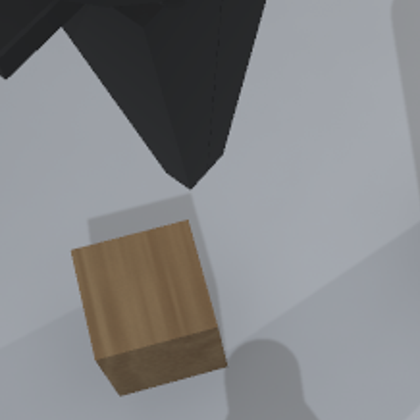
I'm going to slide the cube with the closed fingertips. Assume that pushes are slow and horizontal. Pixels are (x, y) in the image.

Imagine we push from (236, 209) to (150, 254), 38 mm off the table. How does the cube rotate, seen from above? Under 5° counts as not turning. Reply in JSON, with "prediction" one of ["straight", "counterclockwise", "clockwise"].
{"prediction": "counterclockwise"}
